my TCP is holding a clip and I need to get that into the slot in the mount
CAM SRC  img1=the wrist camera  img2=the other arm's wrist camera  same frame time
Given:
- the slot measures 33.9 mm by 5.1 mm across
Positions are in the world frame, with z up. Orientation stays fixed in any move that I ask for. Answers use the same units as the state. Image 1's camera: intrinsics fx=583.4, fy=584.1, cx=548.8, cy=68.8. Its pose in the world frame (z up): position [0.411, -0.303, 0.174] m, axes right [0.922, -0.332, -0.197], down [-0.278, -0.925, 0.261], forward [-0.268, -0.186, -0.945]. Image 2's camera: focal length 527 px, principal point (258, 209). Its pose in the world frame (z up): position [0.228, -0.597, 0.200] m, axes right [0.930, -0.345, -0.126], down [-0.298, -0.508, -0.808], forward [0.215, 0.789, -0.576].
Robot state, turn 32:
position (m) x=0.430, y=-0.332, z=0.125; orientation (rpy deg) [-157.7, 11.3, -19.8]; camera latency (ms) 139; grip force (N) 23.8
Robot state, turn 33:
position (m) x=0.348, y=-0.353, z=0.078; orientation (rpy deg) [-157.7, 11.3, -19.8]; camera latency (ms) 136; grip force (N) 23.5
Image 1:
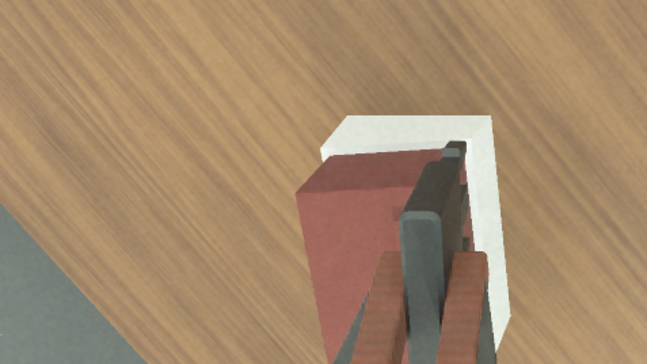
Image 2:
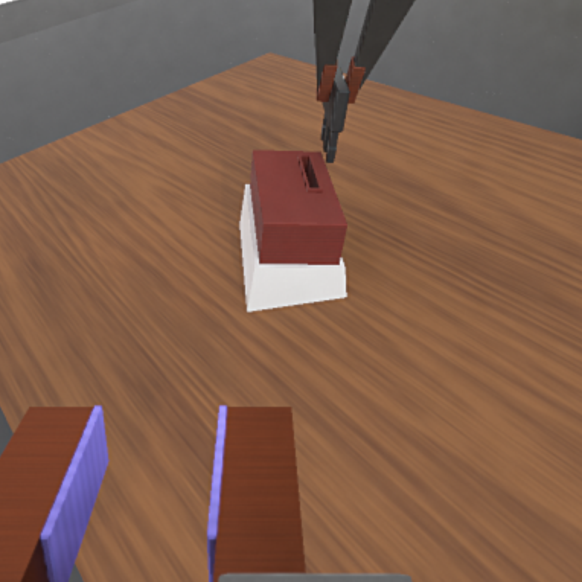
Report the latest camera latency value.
136 ms
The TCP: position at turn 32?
x=0.430, y=-0.332, z=0.125
